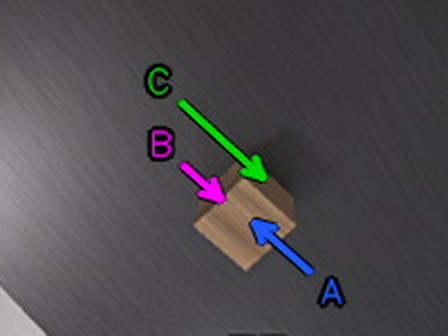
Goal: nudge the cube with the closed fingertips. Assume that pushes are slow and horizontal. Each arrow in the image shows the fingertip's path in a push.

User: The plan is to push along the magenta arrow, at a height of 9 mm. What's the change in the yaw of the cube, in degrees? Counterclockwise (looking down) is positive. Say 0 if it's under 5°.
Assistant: 12
